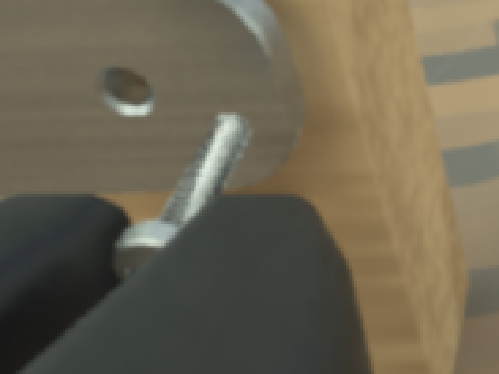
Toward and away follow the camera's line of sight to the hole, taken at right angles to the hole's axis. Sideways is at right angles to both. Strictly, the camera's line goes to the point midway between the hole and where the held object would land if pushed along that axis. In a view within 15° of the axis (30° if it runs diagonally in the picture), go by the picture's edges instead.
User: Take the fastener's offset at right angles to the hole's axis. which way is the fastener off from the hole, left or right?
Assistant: right
